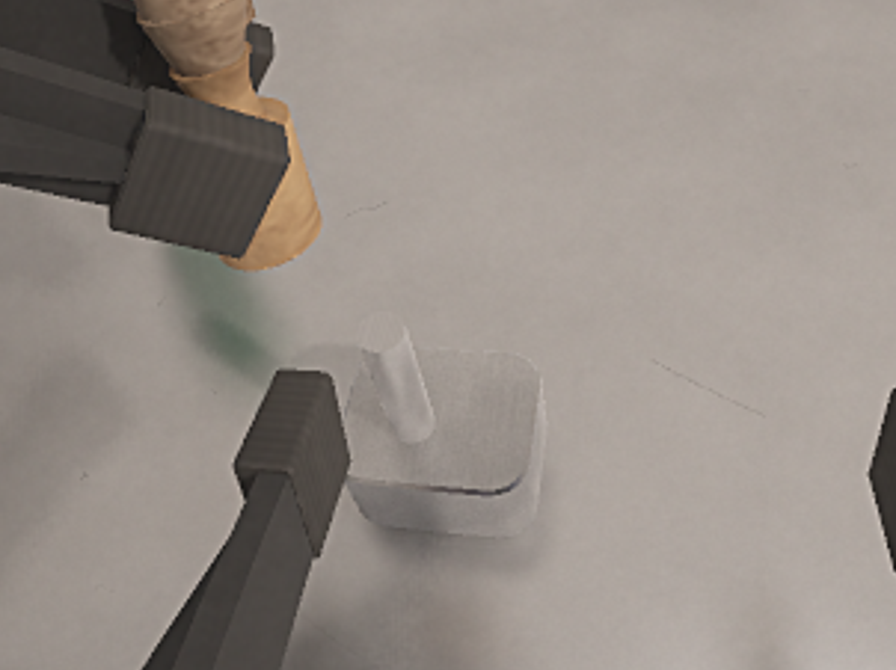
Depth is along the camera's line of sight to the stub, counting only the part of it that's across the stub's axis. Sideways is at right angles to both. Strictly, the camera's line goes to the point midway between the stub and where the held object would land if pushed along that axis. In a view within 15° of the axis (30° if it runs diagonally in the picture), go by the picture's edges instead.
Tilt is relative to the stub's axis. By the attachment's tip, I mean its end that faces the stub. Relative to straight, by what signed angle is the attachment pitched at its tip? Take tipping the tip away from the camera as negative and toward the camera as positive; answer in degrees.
+8°
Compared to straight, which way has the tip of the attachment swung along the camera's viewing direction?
Toward the camera
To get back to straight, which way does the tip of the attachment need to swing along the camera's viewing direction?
Away from the camera
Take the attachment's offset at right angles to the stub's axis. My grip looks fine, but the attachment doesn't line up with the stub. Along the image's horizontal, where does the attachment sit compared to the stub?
To the left of it.
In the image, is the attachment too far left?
Yes
